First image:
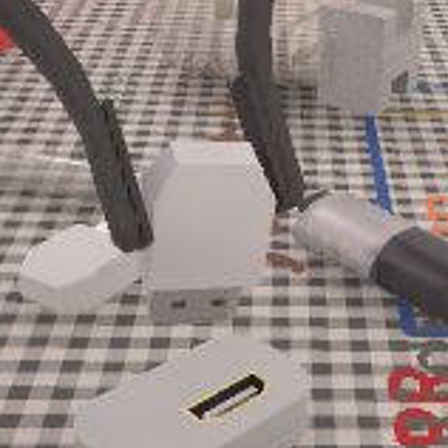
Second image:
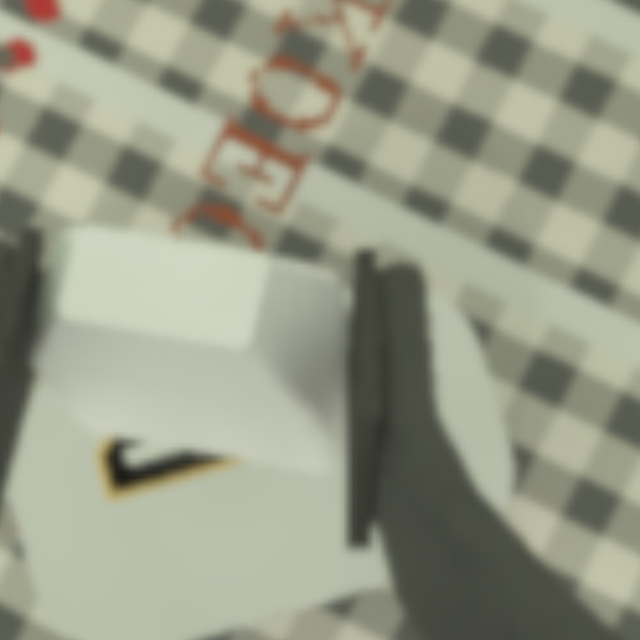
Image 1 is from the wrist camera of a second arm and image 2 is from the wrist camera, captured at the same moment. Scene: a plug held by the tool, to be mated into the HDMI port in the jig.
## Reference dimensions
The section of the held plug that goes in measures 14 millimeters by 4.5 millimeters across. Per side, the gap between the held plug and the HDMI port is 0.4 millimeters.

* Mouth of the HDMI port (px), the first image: (230, 398)
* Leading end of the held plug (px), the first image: (192, 314)
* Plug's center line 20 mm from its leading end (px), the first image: (206, 212)
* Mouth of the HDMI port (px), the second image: (190, 437)
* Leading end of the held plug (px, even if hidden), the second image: (243, 425)
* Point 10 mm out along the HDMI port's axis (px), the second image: (175, 426)
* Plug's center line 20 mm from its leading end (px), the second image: (194, 340)
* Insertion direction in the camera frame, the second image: [0.06, 0.14, 0.99]
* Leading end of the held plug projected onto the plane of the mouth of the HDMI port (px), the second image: (263, 445)
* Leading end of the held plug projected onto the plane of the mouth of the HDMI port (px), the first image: (196, 405)

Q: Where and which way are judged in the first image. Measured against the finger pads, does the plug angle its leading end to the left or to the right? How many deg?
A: Left, 9.1°

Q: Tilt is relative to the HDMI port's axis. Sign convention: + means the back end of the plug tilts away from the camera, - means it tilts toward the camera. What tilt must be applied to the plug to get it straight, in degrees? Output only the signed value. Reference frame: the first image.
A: +8.0

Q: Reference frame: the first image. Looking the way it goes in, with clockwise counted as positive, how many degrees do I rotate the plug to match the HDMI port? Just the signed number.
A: -27.5

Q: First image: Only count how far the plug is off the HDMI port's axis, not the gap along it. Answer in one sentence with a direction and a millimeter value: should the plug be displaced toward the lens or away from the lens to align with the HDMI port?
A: It should be displaced 2 mm away from the lens.

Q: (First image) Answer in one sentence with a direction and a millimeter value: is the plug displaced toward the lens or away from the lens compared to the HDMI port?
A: It is displaced 2 mm toward the lens.

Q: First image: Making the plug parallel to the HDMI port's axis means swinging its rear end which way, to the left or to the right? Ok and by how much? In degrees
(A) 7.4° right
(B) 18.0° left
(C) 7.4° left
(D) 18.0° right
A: C

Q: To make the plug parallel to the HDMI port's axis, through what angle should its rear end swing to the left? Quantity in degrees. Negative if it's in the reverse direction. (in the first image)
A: 7.4
